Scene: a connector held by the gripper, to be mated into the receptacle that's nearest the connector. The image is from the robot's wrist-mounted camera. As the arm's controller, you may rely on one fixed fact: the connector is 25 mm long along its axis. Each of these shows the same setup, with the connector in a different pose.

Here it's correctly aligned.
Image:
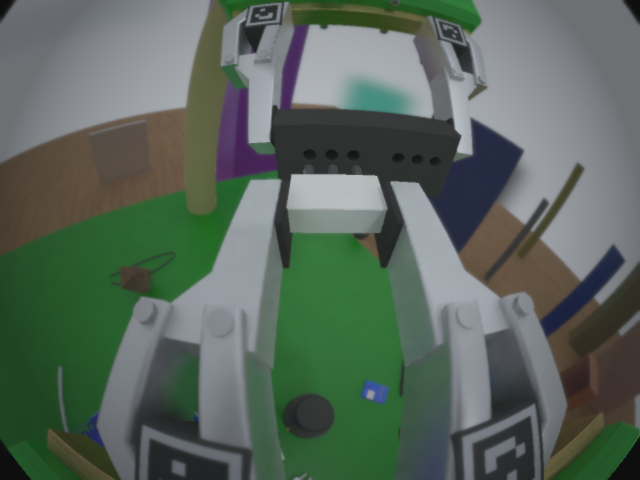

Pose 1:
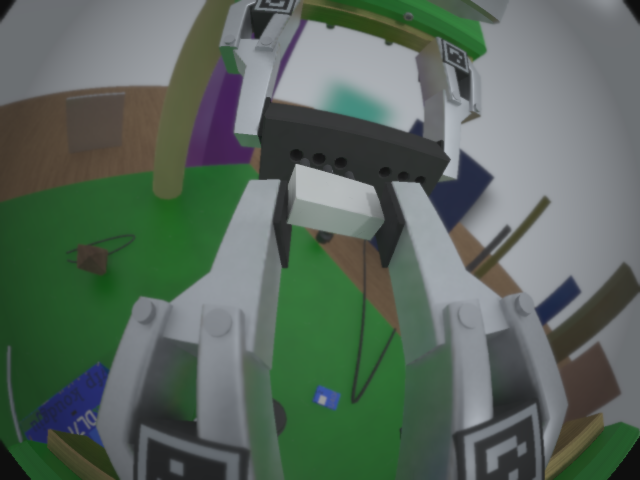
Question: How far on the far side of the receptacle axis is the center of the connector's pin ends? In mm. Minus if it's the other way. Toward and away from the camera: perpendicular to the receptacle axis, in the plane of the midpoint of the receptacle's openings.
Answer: 1
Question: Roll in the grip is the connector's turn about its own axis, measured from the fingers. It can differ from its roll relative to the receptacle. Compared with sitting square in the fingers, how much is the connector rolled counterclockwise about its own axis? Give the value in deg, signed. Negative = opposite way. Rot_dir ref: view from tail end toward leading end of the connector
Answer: -21
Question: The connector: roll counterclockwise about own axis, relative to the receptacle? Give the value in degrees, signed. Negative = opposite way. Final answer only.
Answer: -9
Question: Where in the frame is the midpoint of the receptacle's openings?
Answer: (318, 159)
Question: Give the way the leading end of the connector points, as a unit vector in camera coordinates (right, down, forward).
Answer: [-0.08, -0.73, 0.68]

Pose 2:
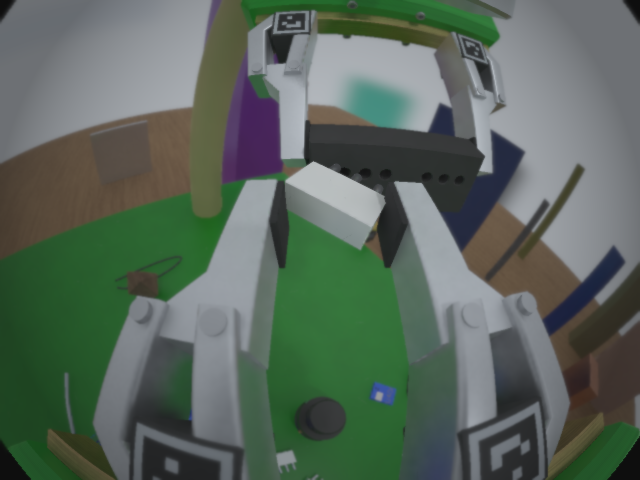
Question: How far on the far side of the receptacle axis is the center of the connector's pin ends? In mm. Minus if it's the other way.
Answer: -5
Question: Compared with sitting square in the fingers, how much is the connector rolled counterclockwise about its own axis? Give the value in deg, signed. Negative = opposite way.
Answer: -13
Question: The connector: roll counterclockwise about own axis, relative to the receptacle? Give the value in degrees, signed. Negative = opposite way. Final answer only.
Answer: -11
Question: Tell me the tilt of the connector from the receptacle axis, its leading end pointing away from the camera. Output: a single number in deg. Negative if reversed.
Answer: 17
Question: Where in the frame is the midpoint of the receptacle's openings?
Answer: (365, 174)
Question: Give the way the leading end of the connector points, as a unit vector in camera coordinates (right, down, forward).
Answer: [0.48, -0.55, 0.68]

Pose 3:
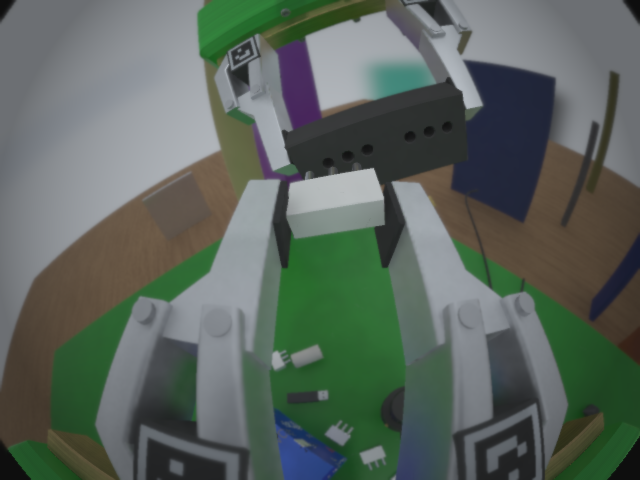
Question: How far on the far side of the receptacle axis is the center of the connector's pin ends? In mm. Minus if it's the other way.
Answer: -2
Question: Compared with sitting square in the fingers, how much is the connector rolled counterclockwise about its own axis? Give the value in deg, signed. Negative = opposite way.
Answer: 14
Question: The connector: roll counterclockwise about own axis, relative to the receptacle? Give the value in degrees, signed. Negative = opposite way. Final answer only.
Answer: -10
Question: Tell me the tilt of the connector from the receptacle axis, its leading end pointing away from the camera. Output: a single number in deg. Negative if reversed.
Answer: 2
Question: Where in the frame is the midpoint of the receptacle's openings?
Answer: (347, 157)
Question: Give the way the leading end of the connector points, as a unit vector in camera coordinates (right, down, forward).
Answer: [0.01, -0.70, 0.72]

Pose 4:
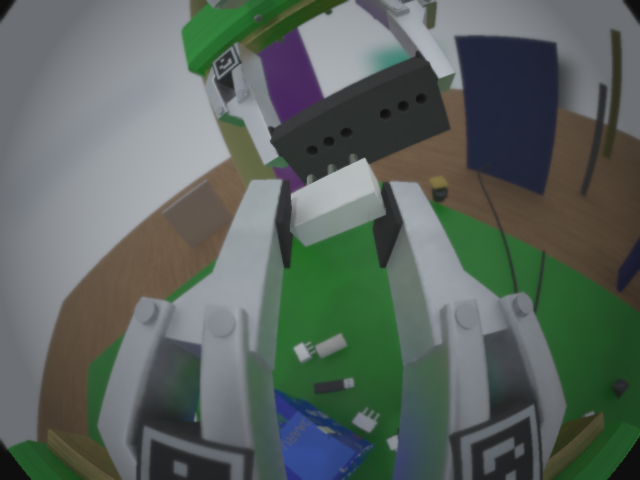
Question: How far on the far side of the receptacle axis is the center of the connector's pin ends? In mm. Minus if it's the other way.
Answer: 0
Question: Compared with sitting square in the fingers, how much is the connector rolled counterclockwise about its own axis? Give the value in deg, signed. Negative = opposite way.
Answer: 32
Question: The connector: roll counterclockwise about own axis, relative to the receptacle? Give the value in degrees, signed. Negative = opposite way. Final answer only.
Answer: 0
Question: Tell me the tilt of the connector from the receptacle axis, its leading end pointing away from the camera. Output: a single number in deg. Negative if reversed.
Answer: 0
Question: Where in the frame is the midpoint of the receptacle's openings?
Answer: (329, 142)
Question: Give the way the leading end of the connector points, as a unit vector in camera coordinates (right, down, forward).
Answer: [-0.01, -0.74, 0.67]

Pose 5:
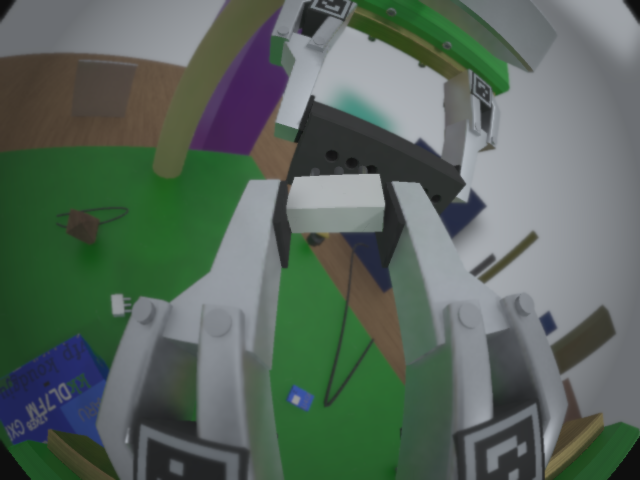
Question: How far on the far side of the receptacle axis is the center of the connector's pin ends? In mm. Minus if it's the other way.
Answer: -2
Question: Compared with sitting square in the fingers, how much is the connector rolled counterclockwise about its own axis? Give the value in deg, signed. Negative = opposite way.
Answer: 8
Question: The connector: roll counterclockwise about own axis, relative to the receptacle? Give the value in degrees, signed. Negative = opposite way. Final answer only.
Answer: 28
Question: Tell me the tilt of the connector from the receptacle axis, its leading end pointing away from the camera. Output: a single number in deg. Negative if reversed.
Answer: 2
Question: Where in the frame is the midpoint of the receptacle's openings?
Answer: (351, 163)
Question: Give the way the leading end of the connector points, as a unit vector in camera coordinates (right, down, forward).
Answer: [0.10, -0.70, 0.70]

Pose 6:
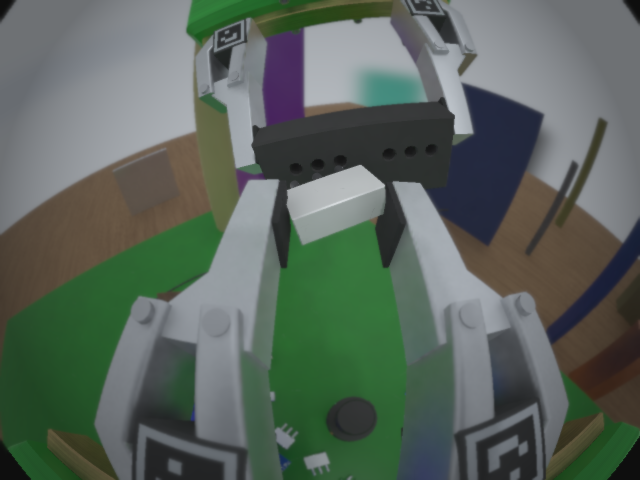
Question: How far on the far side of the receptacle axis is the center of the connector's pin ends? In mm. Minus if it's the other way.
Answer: 2
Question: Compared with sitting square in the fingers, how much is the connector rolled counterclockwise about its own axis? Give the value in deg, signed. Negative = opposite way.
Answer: 14
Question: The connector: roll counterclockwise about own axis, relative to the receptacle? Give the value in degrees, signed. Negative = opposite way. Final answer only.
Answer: 0
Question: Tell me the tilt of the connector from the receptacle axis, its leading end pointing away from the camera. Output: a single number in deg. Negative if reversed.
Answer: 11
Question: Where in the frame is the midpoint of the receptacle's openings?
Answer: (317, 165)
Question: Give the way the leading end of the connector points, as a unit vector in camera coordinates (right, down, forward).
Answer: [-0.28, -0.58, 0.77]
